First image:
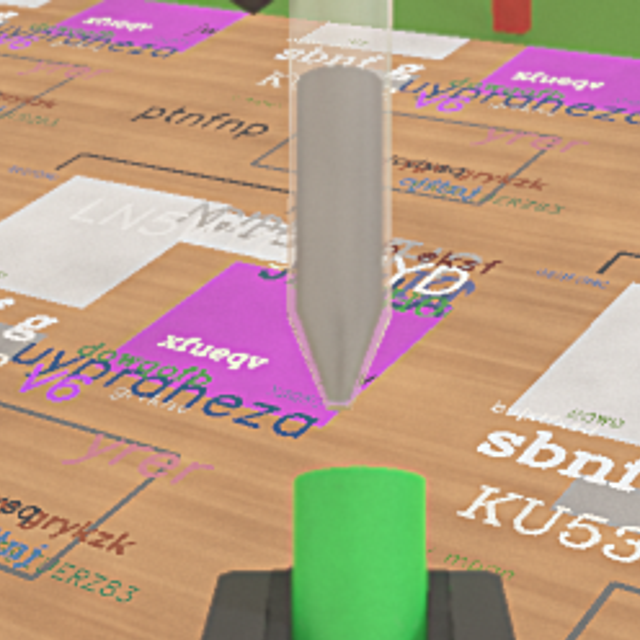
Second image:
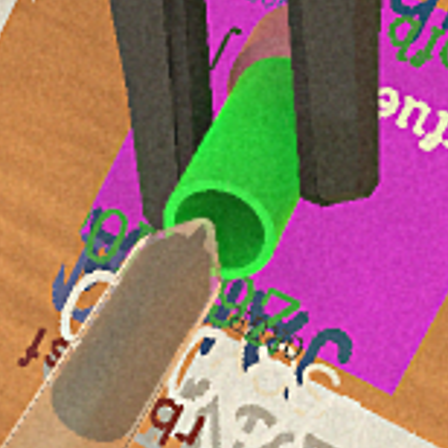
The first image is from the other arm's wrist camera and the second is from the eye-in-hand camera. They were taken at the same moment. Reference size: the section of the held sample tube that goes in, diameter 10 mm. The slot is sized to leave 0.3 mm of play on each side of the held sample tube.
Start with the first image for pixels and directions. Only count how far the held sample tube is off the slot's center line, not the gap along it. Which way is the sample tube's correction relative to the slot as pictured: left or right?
Right
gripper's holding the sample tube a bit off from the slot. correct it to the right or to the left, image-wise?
to the right
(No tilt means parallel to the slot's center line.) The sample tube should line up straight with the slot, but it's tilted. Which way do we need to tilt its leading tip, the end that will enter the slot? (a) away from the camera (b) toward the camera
b
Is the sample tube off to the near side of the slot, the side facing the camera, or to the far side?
near
